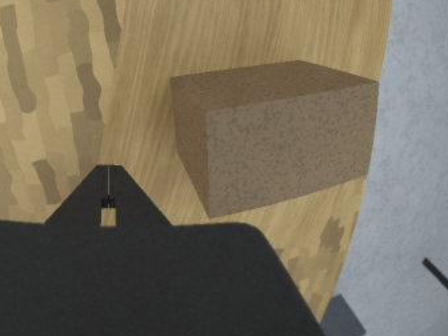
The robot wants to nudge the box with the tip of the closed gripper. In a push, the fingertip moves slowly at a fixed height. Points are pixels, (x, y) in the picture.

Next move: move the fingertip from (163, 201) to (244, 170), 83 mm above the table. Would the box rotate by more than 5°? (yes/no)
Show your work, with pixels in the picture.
In the picture, it goes mostly right.
The center of mass is at (268, 122). Projected to the push's height, it's at (299, 145).
The push's line passes through the center of mass.
Pushing right, through the center of mass, slides it with almost no turn.
Answer: no
